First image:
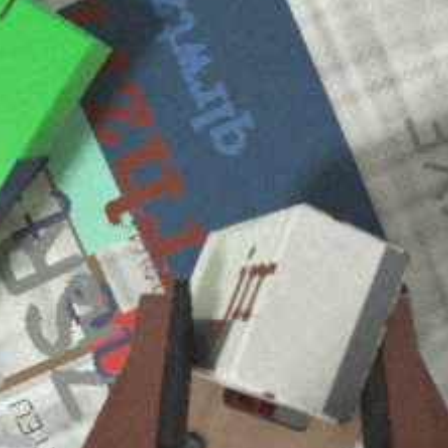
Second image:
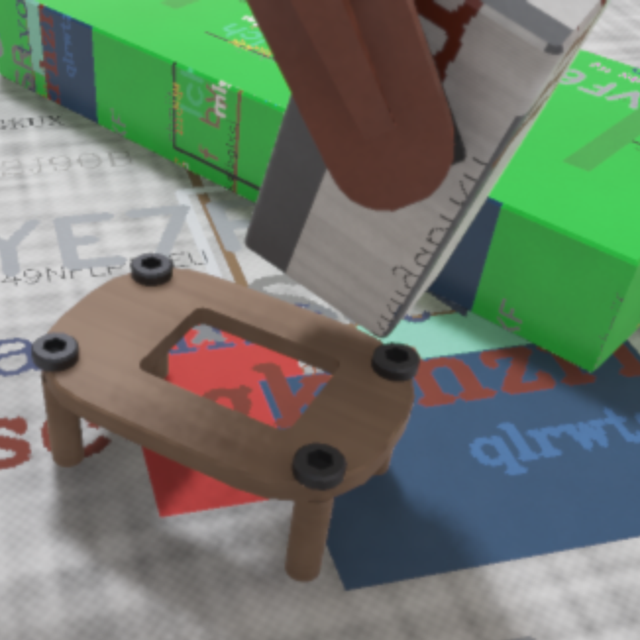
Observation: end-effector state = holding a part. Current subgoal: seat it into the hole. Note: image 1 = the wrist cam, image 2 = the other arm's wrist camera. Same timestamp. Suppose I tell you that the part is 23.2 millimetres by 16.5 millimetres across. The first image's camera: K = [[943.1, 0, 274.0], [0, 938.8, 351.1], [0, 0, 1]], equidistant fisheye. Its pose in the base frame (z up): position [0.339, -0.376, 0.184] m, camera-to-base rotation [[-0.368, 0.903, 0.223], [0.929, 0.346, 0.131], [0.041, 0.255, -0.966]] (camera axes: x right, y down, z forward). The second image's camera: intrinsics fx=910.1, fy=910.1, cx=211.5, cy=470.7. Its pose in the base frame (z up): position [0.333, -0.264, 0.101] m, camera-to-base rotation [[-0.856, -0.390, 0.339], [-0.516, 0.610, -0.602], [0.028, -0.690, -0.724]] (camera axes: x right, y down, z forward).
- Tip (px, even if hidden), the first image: (229, 312)
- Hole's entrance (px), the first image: (286, 361)
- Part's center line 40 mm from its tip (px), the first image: (311, 314)
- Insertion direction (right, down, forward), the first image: [-0.04, -0.26, 0.97]
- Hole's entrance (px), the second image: (240, 364)
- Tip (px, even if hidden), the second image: (342, 258)
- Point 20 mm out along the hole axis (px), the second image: (248, 237)
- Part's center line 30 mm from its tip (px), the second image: (427, 76)
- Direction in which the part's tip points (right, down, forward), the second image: [-0.18, 0.44, 0.88]
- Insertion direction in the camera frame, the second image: [-0.03, 0.69, 0.72]
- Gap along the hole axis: 12.1 mm
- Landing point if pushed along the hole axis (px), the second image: (331, 330)
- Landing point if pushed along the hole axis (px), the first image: (229, 297)

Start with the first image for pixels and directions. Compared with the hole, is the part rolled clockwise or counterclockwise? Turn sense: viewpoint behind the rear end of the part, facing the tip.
Clockwise

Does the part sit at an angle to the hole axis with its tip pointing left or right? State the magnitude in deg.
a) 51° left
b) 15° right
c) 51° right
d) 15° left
d

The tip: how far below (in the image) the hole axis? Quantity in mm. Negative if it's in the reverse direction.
-11.9

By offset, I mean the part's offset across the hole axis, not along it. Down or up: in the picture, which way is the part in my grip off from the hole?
up

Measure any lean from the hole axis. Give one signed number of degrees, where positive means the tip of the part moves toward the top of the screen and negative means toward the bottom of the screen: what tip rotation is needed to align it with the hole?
11

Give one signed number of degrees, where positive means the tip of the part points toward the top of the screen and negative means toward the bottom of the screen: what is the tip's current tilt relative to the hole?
-11

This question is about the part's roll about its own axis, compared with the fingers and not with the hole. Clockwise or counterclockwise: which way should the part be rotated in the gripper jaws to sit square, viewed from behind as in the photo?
Counterclockwise

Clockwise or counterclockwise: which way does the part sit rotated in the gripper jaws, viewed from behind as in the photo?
Clockwise

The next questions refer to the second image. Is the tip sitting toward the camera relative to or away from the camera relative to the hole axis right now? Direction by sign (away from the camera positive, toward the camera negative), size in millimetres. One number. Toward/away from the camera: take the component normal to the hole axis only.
9.7

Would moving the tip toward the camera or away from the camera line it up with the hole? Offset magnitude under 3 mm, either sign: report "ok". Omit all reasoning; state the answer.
Toward
